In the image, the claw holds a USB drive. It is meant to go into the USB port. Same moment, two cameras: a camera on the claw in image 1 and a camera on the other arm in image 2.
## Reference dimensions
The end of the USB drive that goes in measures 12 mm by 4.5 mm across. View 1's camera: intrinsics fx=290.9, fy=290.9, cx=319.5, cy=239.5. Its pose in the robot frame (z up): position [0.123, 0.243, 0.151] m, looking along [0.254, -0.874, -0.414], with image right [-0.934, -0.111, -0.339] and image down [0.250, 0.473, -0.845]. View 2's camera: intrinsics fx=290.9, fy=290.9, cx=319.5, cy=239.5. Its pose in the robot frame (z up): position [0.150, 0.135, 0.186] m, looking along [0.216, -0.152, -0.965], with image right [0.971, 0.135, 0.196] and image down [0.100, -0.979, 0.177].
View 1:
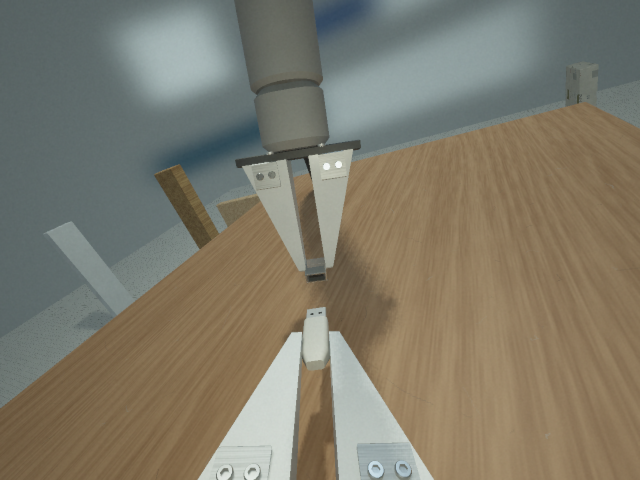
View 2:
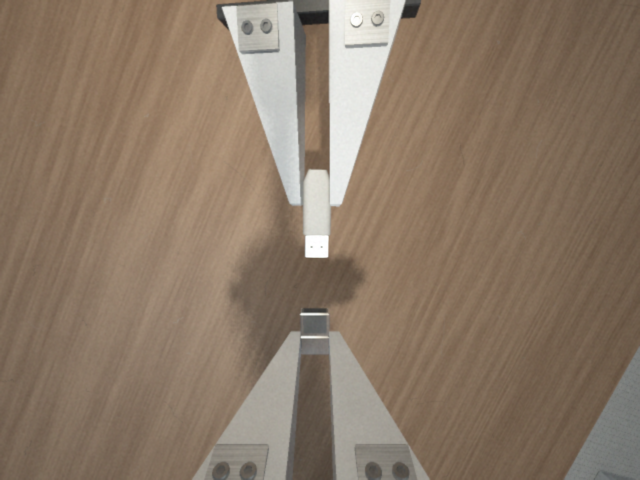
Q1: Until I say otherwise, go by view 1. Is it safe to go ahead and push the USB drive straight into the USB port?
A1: No. Move the USB drive 8 mm to the near side. Then guide it straight in.
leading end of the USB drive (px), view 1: [316, 310]
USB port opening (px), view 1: [316, 277]
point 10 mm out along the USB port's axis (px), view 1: [316, 285]
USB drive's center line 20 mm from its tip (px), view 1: [316, 331]
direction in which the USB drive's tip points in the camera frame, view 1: [0.01, -0.37, 0.93]
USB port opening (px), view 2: [314, 310]
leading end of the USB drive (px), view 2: [316, 256]
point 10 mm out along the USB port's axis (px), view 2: [314, 293]
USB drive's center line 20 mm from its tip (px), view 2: [316, 219]
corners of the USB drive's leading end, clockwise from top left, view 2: [305, 254], [327, 254], [327, 257], [305, 257]
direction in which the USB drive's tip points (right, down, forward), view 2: [-0.01, 0.97, 0.25]
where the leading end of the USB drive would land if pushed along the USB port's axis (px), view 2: [316, 304]
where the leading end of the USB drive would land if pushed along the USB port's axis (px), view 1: [316, 287]
